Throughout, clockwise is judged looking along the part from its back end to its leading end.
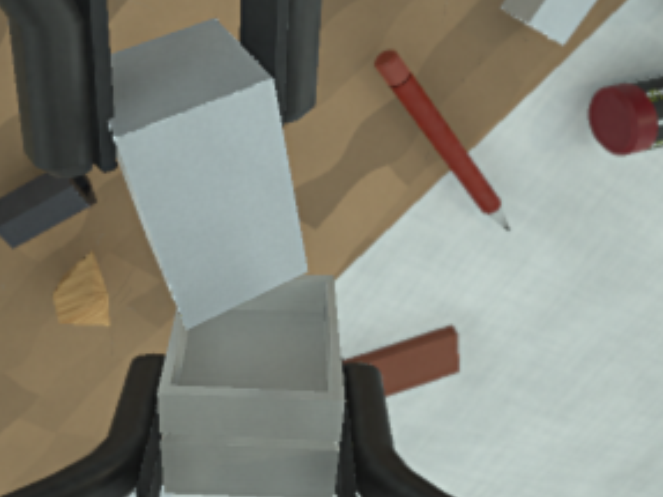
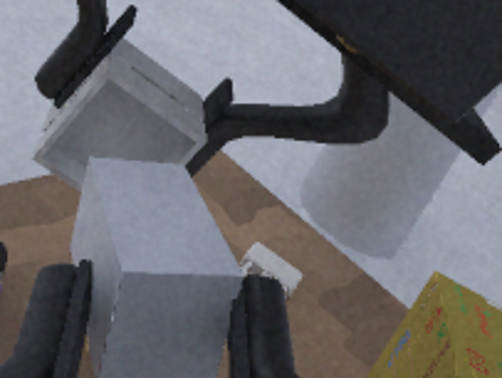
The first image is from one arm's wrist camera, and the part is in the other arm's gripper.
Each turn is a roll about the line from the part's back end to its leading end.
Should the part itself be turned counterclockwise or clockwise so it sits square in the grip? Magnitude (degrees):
Counterclockwise, 10°

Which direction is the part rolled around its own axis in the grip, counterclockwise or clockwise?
Clockwise
